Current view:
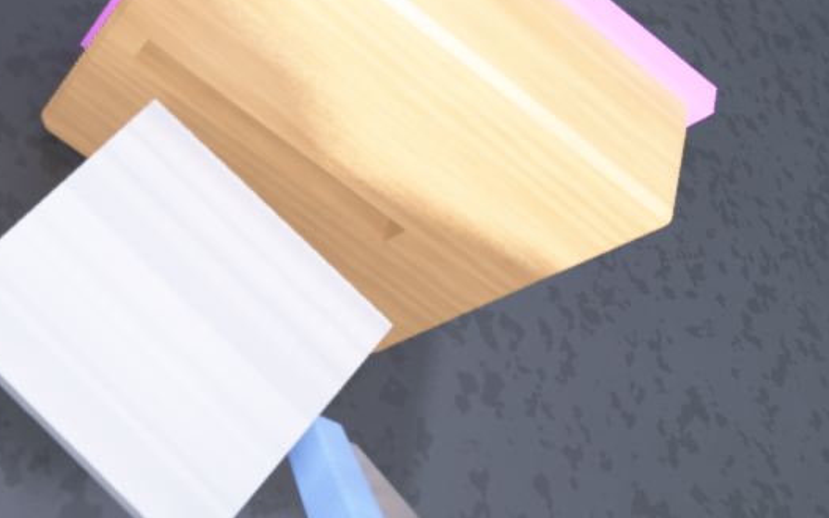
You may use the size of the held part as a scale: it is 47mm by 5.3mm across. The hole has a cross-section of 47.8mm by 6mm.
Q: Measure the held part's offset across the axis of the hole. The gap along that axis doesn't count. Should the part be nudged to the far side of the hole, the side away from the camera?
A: No
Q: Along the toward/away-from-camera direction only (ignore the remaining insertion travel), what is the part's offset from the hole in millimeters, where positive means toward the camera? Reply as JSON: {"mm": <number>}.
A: {"mm": -4.0}
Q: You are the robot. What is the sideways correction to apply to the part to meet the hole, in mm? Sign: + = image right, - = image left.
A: -4.1 mm
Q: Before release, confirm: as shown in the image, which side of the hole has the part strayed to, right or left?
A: Right
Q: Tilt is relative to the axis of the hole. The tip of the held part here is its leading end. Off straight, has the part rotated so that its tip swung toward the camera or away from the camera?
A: Toward the camera
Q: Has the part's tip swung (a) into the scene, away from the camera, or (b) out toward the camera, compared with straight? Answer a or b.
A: b
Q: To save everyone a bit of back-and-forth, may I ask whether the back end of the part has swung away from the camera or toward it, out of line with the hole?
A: Away
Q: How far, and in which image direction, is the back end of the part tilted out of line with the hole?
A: 16° to the left
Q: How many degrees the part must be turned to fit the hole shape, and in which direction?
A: 7° clockwise
